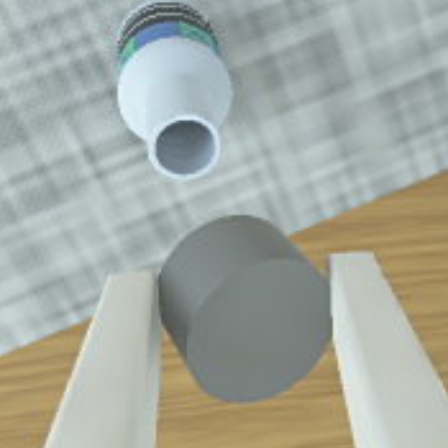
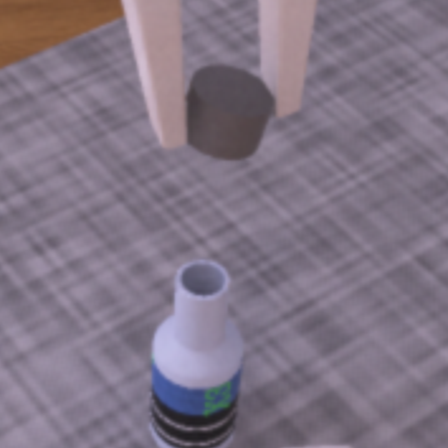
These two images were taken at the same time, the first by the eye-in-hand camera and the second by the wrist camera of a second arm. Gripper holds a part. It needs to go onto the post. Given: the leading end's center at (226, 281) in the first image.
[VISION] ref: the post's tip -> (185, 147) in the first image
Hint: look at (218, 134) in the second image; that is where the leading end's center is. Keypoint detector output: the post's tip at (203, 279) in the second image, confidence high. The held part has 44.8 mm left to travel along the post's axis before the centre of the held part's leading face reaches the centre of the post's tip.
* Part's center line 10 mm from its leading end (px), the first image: (257, 323)
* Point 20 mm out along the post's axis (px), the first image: (195, 202)
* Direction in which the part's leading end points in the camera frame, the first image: [-0.45, -0.31, 0.84]
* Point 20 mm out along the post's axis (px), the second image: (207, 221)
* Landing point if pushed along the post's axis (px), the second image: (207, 271)
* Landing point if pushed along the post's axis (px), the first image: (195, 136)

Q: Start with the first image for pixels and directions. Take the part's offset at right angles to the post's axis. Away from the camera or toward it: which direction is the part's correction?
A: Away from the camera.

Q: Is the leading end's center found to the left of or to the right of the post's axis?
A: Right

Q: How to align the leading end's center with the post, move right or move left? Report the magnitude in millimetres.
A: Left, 2.1 mm

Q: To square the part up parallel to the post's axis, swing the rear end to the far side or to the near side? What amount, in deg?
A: Far side, 1 deg

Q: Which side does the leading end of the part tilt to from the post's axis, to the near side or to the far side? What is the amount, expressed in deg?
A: Far side, 1 deg

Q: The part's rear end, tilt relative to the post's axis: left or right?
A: Right

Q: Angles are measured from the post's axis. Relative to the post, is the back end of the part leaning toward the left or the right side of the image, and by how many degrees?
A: Toward the right side, 14 degrees

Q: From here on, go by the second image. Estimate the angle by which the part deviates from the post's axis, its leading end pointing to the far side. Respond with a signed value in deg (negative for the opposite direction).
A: -7

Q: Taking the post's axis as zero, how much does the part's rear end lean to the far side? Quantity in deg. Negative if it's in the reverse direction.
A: 7
